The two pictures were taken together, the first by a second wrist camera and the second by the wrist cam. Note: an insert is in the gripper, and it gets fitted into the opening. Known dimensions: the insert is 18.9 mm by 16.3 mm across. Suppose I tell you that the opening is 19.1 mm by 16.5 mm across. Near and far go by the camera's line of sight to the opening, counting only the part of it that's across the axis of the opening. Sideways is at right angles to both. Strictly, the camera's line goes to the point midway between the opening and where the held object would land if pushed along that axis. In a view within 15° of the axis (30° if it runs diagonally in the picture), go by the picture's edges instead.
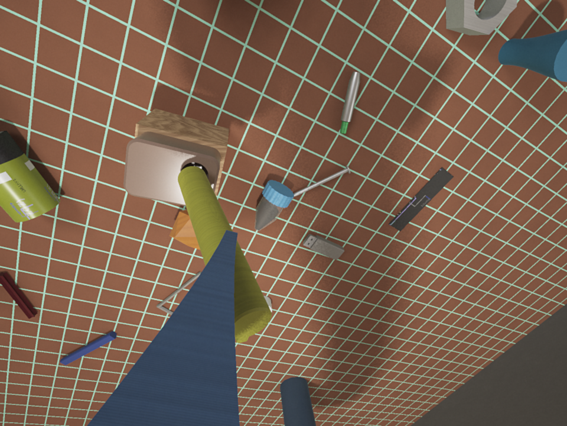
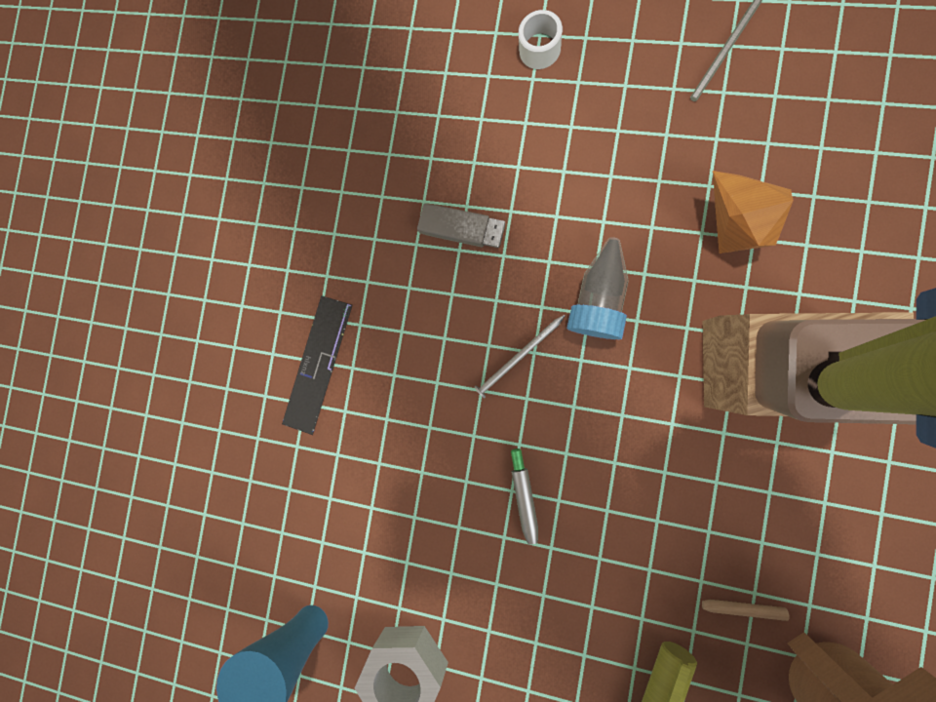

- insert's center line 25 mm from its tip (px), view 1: (201, 201)
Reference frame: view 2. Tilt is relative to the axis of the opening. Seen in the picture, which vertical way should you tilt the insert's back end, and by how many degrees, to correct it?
Down, 4°
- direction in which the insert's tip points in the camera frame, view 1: [-0.43, -0.59, 0.69]
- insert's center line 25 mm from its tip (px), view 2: (870, 382)
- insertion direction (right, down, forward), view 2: [0.15, -0.06, 0.99]
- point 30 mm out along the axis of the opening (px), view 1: (188, 193)
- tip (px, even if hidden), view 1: (191, 177)
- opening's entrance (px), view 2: (834, 383)
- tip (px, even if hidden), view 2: (847, 385)
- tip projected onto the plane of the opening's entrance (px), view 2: (837, 383)
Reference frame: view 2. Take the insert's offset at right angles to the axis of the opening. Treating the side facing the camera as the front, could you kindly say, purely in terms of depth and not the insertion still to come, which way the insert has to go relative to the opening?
Toward the front
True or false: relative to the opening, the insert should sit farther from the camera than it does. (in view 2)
False
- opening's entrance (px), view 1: (194, 175)
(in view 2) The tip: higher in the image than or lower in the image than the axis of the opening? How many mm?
0.2 mm higher
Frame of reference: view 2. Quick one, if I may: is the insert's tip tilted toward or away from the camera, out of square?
Away
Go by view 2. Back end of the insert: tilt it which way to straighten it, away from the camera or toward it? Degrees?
Away from the camera, 21°
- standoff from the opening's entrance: 5.1 mm
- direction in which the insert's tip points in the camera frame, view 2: [0.46, 0.09, 0.88]
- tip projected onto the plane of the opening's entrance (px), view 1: (192, 175)
